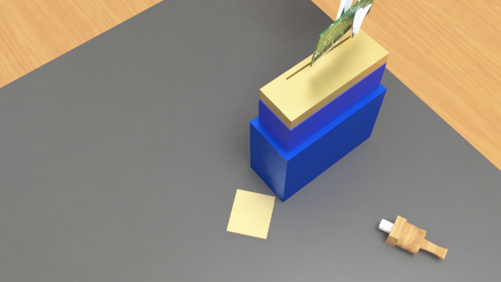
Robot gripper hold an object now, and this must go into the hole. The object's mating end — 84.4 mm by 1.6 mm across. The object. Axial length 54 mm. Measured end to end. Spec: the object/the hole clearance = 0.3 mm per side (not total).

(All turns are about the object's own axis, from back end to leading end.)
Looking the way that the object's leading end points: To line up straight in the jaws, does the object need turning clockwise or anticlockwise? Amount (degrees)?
anticlockwise, 26 deg
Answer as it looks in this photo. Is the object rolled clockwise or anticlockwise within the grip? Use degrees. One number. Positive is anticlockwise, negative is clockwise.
-26
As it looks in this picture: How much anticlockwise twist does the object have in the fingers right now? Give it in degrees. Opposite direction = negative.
-26
